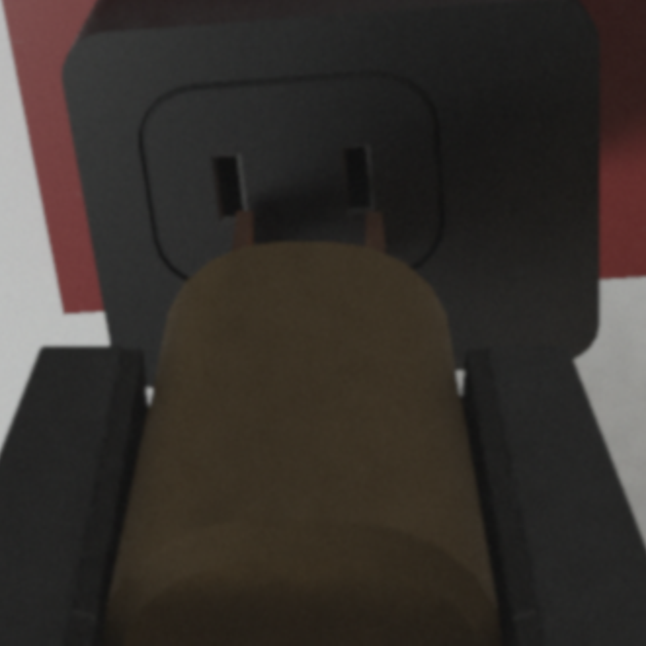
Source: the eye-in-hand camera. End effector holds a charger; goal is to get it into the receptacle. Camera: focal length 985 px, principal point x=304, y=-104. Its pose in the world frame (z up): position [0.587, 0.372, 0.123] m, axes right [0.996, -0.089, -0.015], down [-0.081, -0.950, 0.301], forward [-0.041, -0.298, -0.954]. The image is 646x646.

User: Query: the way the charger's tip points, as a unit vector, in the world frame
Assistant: [0.00, 0.00, -1.00]

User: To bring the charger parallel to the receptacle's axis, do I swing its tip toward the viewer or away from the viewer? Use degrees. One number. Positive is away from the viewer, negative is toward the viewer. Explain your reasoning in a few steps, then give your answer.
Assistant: If it were straight, the charger would be seen about 37° from end-on
It's seen about 37° from end-on
Its rear end leans 37 - 37 = 0°
So: 0

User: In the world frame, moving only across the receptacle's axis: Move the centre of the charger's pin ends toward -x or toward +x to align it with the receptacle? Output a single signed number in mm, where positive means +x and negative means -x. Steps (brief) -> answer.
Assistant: Move to the right ≈ -1.7 mm, along [0.99, -0.12, 0.00]
Move away from the viewer ≈ -5.2 mm, along [-0.12, -0.99, 0.00]
x: -1.7 × 0.99 + -5.2 × -0.12 = -1.1 mm
So: -1.1

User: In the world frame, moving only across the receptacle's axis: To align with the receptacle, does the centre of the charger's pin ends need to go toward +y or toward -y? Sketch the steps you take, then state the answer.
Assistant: Move to the right ≈ -1.7 mm, along [0.99, -0.12, 0.00]
Move away from the viewer ≈ -5.2 mm, along [-0.12, -0.99, 0.00]
y: -1.7 × -0.12 + -5.2 × -0.99 = 5.4 mm
So: +y

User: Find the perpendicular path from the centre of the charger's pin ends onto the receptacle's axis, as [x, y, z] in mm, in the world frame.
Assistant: [-1.1, 5.3, 0.0]

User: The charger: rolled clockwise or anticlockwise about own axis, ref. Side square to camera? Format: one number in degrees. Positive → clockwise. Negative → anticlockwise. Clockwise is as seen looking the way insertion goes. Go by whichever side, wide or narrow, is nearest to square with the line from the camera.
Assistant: -1

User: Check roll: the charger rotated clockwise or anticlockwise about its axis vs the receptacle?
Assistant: clockwise

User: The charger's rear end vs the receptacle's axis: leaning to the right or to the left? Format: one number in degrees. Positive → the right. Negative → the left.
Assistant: 0

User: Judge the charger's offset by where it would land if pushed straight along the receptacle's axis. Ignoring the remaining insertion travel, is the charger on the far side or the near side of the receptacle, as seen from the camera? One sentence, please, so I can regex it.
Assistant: It is on the far side.

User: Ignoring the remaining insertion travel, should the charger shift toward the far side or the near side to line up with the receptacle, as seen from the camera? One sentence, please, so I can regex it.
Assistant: It should shift toward the near side.

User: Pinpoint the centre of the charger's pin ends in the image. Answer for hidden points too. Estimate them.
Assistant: x=309, y=235

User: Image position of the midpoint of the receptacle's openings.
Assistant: x=293, y=184

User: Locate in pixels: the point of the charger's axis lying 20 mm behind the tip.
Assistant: x=306, y=393

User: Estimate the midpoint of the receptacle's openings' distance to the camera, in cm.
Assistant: 10.1 cm

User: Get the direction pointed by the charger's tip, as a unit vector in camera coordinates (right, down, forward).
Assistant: [0.01, -0.30, 0.95]
